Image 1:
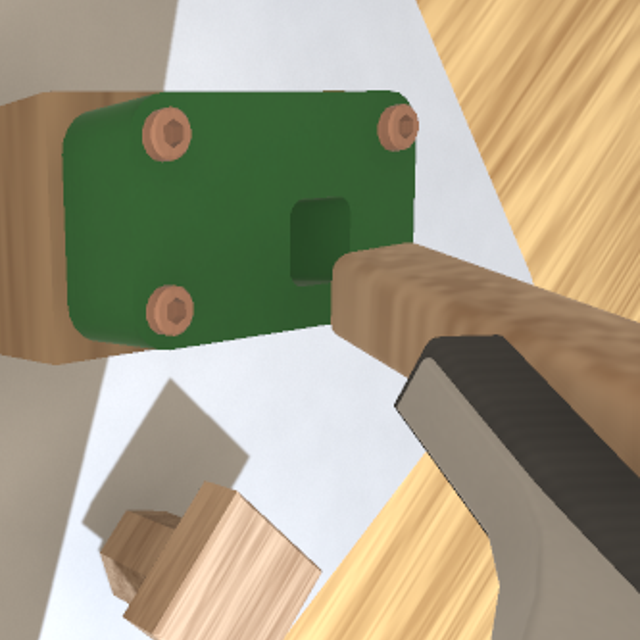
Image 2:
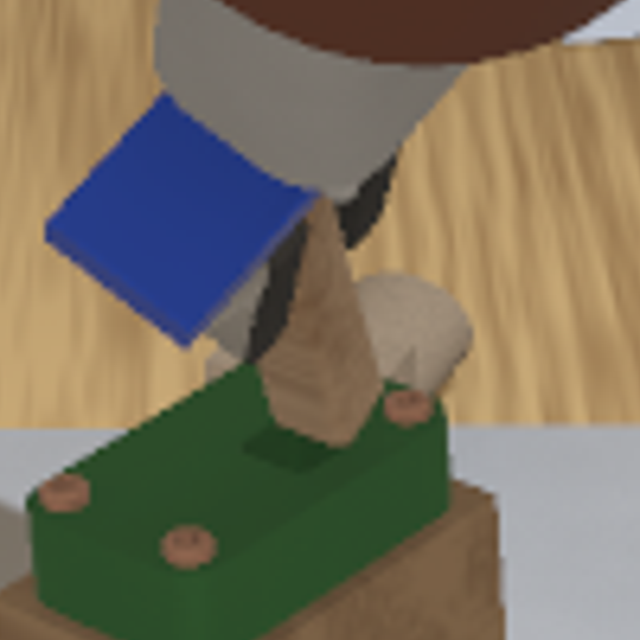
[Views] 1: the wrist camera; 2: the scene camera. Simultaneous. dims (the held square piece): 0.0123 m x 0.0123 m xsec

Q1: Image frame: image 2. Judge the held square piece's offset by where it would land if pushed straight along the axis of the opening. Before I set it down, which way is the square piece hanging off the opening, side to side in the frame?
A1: Right

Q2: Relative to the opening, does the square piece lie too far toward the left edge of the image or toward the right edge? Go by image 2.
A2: It lies too far toward the right edge.

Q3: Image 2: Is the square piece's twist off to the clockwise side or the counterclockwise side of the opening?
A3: counterclockwise

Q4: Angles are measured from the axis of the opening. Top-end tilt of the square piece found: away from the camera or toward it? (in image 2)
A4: The top end is tilted 26.2° toward the camera.

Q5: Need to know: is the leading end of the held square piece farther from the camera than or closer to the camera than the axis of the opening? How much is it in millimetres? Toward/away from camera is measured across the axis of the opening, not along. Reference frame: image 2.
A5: 4.9 mm closer

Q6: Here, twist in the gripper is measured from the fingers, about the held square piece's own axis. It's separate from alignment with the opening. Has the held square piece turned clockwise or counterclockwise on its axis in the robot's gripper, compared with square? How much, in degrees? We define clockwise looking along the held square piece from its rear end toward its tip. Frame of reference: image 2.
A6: 8.3° counterclockwise

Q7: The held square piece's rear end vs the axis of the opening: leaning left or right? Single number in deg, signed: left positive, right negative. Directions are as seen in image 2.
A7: +7.1
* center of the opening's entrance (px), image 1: (320, 241)
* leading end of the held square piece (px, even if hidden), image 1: (374, 289)
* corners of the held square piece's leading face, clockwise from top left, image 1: (335, 258), (416, 244), (411, 319), (333, 332)
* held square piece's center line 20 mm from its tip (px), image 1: (474, 337)
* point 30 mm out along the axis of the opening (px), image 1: (560, 235)
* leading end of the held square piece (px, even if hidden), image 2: (329, 402)
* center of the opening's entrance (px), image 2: (297, 443)
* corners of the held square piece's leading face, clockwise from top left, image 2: (313, 358), (382, 385), (344, 448), (275, 420)
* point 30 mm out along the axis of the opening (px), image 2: (281, 244)
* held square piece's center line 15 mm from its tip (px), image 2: (310, 338)
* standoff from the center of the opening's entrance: 8.5 mm
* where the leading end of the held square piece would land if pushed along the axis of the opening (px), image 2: (333, 458)
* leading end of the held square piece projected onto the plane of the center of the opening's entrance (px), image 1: (318, 287)

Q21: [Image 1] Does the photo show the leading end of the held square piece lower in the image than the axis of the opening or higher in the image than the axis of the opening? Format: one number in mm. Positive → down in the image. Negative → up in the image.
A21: +6.8
